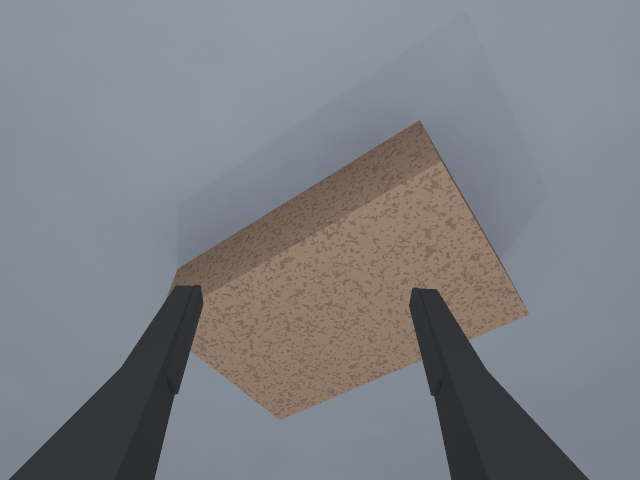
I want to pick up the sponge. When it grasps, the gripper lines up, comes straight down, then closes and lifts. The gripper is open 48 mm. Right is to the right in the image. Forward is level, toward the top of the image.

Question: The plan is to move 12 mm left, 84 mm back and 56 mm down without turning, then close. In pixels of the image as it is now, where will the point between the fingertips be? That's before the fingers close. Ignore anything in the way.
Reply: [284, 350]

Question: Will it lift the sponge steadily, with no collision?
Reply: No.

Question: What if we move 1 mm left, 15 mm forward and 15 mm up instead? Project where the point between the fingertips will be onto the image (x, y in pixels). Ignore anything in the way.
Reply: [298, 288]

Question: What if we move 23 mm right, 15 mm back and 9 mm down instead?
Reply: [393, 313]
